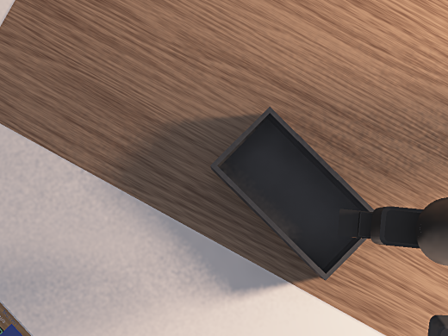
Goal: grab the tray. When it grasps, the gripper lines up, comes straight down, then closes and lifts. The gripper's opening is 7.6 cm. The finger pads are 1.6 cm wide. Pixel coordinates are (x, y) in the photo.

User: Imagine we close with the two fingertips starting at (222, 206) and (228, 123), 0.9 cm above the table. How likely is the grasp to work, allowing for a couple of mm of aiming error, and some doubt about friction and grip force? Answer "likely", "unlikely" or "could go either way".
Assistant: unlikely
